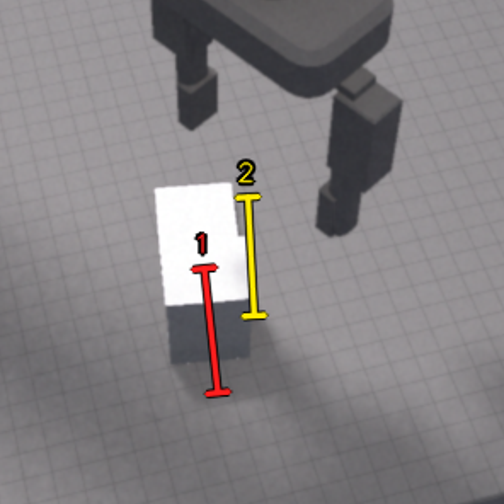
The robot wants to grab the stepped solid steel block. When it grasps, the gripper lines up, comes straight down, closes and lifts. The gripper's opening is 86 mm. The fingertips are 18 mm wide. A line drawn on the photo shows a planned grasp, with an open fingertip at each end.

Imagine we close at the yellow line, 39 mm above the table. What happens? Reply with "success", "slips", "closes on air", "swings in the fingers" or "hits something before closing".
hits something before closing
